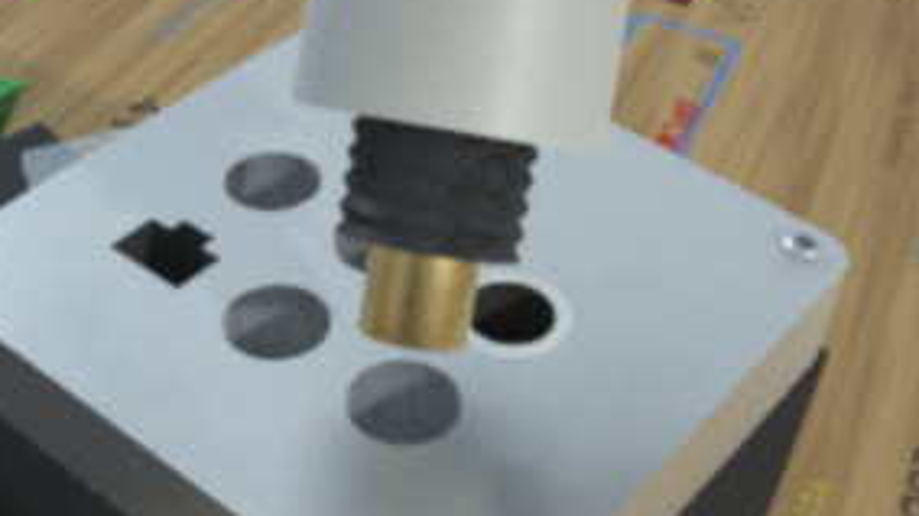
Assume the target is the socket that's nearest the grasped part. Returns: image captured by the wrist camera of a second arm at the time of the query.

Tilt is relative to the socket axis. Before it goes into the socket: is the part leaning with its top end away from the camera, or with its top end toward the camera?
away
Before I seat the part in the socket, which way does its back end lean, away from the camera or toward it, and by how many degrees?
Away from the camera, by 33 degrees.
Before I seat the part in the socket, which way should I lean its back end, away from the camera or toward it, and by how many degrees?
Toward the camera, by 33 degrees.
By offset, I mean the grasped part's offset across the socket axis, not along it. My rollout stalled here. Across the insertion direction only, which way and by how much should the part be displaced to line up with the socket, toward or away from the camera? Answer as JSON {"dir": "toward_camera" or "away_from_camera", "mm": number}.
{"dir": "away_from_camera", "mm": 1}
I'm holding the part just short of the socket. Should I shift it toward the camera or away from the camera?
I should shift it away from the camera.
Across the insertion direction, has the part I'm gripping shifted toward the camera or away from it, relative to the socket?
It has shifted toward the camera.
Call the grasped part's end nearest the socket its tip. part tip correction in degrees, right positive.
7
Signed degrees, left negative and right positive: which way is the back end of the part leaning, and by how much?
+7°
